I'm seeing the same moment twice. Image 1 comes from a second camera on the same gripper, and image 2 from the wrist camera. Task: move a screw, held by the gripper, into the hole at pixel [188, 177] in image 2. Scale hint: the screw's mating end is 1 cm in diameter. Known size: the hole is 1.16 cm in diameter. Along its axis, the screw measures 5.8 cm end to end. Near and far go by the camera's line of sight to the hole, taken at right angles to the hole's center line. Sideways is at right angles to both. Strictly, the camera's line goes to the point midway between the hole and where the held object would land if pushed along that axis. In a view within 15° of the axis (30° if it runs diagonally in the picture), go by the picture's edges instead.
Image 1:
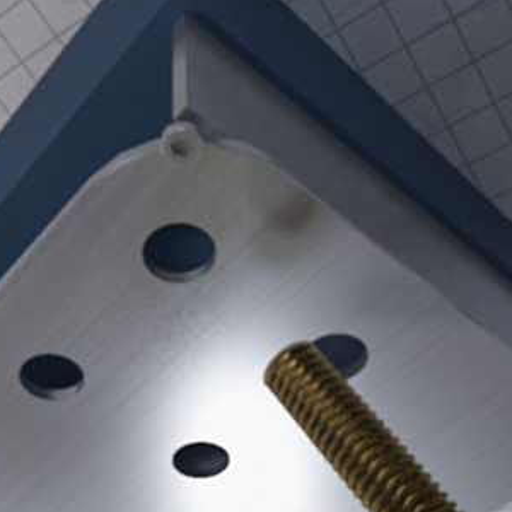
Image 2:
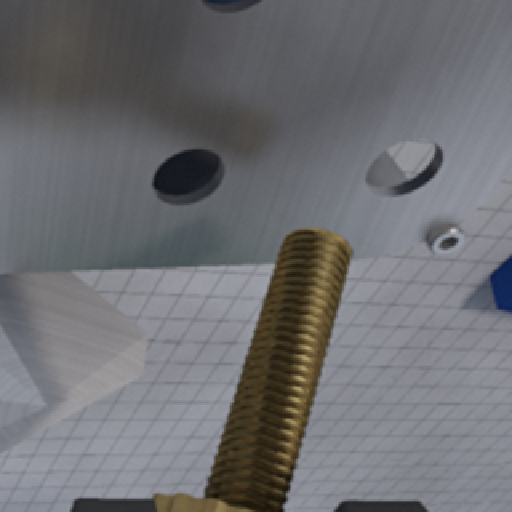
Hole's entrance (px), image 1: (334, 358)
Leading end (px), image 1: (287, 363)
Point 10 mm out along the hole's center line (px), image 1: (342, 400)
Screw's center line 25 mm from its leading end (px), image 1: (394, 488)
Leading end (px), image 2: (317, 247)
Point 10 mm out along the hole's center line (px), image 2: (205, 216)
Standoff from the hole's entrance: 15 mm
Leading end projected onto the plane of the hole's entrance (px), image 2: (283, 188)
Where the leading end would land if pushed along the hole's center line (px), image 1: (279, 300)

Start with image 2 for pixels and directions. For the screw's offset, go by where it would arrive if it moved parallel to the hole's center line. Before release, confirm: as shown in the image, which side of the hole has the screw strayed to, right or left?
Right

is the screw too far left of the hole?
no

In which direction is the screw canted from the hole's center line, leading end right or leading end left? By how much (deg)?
Right, 31 degrees

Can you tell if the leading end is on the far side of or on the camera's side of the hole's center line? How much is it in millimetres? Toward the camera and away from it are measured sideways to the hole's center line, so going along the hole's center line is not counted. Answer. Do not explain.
Far side, 11 mm

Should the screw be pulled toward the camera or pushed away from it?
pulled
